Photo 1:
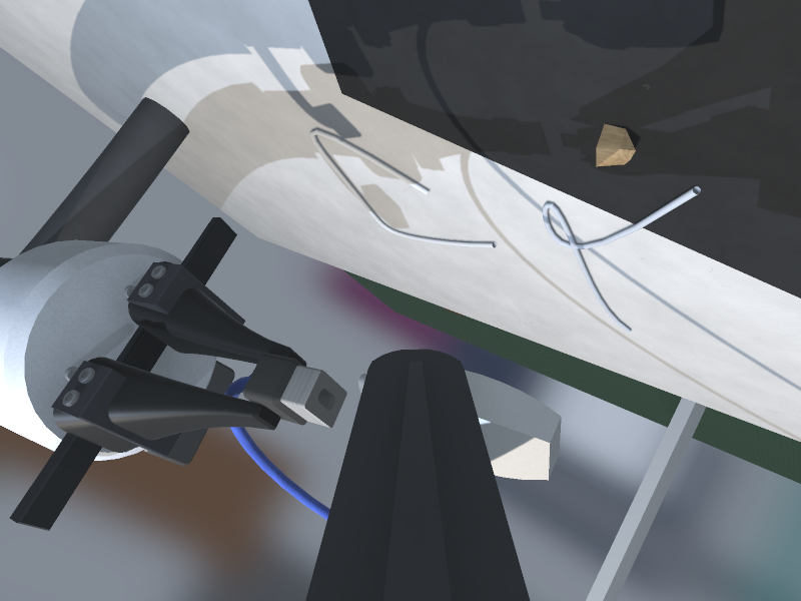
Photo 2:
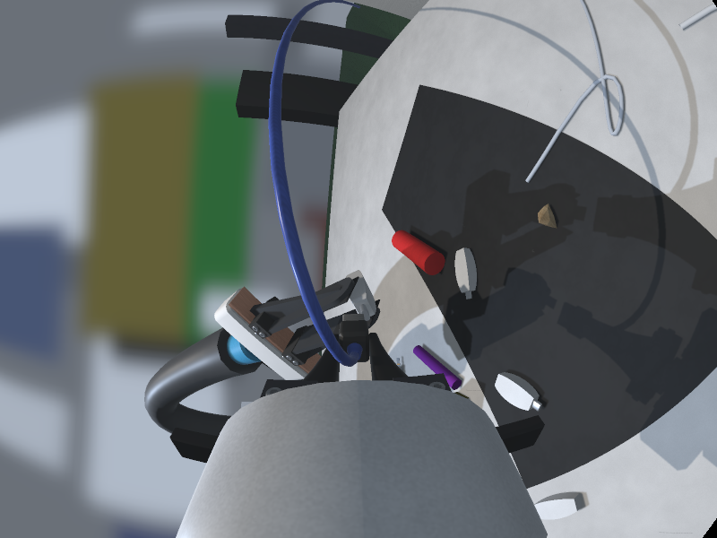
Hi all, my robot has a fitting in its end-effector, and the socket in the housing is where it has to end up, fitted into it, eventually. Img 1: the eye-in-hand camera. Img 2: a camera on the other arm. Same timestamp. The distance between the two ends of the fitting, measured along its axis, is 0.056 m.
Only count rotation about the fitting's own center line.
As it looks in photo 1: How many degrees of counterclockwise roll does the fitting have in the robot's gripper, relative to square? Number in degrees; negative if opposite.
15
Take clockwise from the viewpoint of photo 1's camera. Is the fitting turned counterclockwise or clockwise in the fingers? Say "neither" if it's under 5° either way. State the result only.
counterclockwise
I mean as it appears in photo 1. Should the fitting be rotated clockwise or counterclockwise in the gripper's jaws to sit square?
clockwise
